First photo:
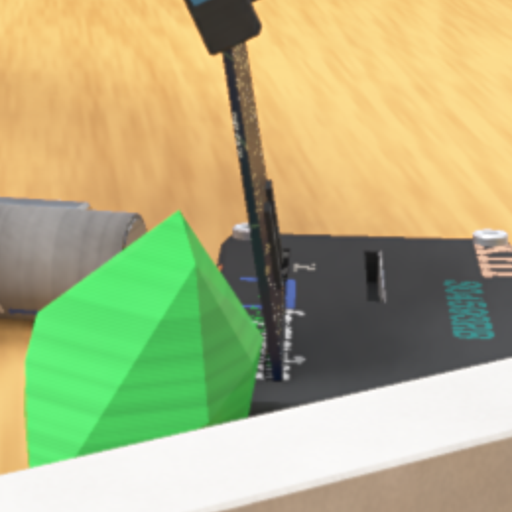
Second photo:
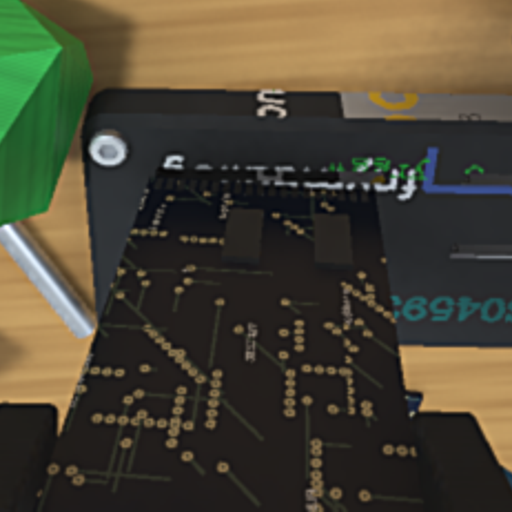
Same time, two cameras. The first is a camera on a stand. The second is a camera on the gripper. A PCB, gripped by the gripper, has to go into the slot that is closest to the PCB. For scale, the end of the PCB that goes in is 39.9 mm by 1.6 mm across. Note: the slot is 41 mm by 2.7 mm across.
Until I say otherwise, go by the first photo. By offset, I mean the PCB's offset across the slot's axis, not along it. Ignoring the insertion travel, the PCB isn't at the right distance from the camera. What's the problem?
It's too close to the camera.
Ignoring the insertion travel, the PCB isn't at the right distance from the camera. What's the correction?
Move it farther from the camera.
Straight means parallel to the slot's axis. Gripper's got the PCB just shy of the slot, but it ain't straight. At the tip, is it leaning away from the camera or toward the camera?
Away
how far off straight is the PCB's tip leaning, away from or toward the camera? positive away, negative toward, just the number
+4°
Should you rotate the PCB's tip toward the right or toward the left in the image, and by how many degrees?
Toward the left, 10°
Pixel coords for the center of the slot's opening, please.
(273, 347)
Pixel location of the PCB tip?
(280, 341)
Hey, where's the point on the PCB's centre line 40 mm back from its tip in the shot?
(242, 99)
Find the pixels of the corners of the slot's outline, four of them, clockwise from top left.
(268, 317), (284, 317), (280, 381), (262, 380)
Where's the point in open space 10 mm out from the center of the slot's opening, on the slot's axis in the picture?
(275, 287)
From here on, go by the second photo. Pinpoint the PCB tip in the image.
(261, 186)
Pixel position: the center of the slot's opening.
(271, 176)
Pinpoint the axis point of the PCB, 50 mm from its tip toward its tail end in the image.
(239, 413)
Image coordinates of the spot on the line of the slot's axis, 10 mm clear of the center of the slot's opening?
(272, 216)
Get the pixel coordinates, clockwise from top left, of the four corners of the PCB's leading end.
(150, 176), (374, 189), (373, 197), (151, 184)
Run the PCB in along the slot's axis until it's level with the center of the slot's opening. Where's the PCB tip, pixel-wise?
(261, 180)
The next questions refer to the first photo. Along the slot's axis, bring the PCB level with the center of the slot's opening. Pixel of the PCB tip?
(280, 350)
